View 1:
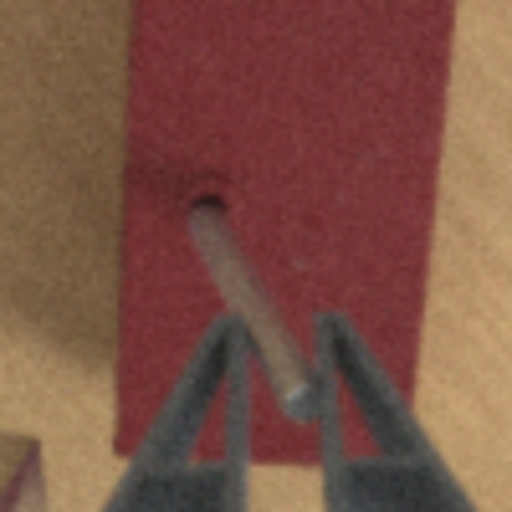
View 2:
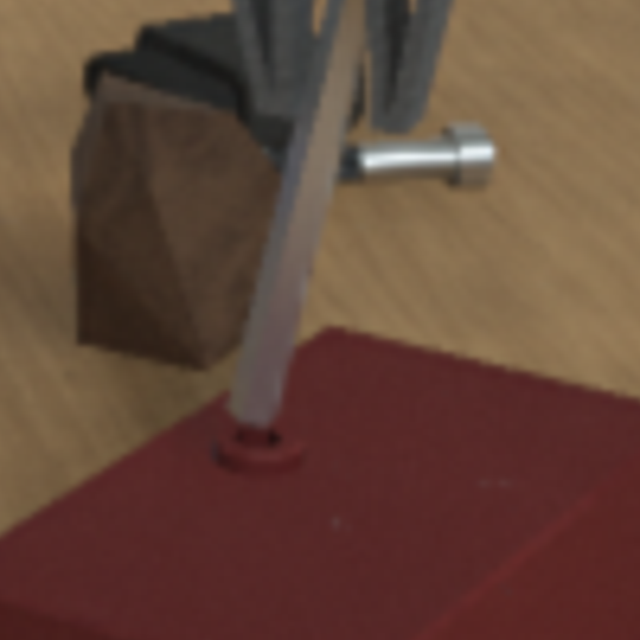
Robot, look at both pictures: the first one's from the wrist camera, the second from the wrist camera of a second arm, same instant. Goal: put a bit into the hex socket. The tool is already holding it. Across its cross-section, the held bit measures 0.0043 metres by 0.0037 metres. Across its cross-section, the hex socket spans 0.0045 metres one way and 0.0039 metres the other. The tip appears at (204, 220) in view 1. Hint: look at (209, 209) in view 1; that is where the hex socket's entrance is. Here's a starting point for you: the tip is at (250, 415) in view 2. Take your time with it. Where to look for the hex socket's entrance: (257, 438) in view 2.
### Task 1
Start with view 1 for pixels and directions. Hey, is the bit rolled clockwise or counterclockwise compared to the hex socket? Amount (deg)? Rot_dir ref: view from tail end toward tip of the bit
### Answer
Unclear from this view: somewhere between 0° and 36° counterclockwise. A closer look or another angle would help.
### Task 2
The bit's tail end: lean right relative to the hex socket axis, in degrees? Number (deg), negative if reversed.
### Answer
+13
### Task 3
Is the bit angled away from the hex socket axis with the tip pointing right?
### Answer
no
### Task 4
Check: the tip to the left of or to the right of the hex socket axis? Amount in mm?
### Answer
left, 0.5 mm
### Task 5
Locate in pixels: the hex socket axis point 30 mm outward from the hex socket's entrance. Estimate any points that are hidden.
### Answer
(203, 324)
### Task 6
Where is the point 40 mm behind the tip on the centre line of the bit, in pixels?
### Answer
(294, 384)
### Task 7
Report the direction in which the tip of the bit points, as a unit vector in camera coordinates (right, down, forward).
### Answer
[-0.24, -0.33, 0.92]
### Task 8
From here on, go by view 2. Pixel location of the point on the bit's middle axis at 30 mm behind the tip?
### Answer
(328, 99)
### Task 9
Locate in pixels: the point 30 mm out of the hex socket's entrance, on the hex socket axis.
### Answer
(261, 99)
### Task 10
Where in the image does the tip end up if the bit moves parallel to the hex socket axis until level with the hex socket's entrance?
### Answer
(250, 438)
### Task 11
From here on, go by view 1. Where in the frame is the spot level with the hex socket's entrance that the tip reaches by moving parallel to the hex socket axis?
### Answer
(205, 213)
